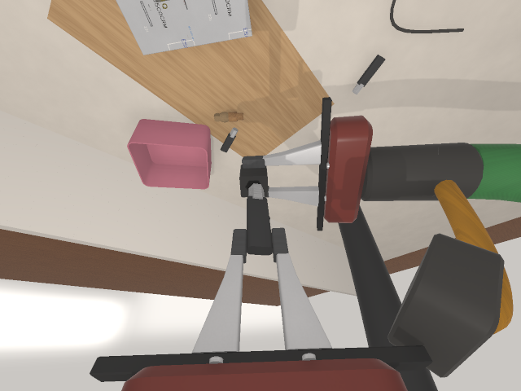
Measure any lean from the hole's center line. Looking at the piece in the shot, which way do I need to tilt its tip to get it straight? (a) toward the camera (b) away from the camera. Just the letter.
b
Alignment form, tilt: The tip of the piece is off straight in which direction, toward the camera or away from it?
The tip is off straight by 2° toward the camera.
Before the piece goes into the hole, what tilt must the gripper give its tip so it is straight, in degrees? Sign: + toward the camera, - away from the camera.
-2°
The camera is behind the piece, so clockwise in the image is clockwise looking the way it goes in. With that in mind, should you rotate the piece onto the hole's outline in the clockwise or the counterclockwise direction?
Rotate it in the counterclockwise direction.
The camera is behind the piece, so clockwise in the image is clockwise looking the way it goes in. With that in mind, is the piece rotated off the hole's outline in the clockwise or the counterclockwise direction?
It's rotated off in the clockwise direction.
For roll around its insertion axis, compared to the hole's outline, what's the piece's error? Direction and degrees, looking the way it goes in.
Clockwise 10°
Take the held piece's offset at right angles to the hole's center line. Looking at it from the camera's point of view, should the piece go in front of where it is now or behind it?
behind
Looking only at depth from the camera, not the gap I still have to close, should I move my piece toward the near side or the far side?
Toward the far side.
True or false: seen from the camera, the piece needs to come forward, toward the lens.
False
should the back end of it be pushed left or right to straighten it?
left
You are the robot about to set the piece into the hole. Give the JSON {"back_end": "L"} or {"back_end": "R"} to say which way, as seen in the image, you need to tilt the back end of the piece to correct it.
{"back_end": "L"}
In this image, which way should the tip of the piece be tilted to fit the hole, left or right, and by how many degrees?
Right, 2 degrees
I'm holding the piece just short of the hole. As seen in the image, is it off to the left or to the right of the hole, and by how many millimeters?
To the right, 2 mm
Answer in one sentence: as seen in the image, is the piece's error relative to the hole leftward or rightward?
Its error is rightward.
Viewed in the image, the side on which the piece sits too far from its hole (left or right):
Right
